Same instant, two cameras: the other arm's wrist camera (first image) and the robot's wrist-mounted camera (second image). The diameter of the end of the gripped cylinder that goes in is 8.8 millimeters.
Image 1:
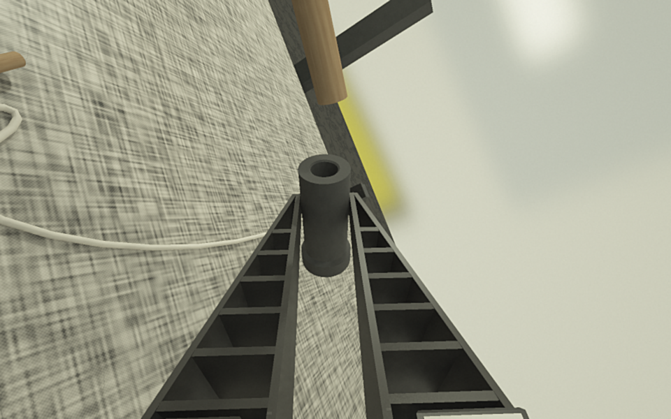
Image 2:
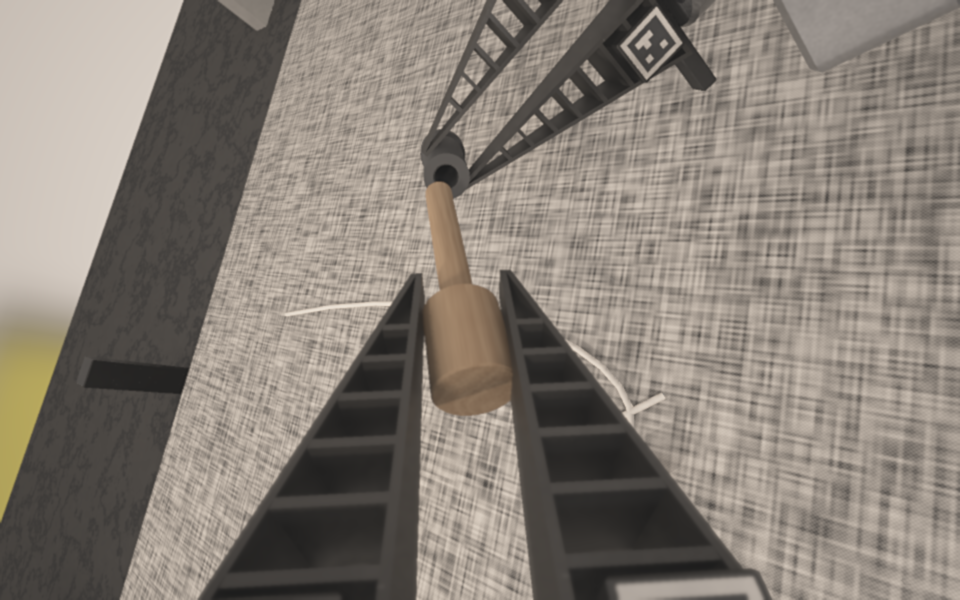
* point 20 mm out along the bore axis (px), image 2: (449,192)
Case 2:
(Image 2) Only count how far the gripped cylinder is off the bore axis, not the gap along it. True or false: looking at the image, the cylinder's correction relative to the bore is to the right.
True
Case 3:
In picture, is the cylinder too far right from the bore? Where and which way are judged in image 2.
No
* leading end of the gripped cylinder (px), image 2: (438,193)
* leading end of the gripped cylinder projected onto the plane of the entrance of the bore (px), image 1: (332,164)
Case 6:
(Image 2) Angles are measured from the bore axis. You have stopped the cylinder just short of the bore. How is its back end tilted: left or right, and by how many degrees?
Right, 4°
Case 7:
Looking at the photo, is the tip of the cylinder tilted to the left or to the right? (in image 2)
To the left.
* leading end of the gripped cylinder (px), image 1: (332,99)
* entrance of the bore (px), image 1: (324,168)
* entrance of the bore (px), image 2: (446,177)
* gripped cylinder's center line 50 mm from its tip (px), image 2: (458,299)
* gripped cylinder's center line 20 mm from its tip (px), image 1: (314,20)
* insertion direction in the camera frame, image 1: [0.00, 0.75, 0.66]
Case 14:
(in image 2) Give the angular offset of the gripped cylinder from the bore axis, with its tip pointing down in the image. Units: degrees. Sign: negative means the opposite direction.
-15
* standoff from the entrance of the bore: 22.0 mm
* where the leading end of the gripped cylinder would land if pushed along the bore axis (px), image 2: (437,176)
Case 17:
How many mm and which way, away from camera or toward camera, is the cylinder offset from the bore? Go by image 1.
2.3 mm away from the camera.
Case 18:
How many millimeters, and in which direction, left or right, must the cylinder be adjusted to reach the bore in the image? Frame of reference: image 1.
2.7 mm, left
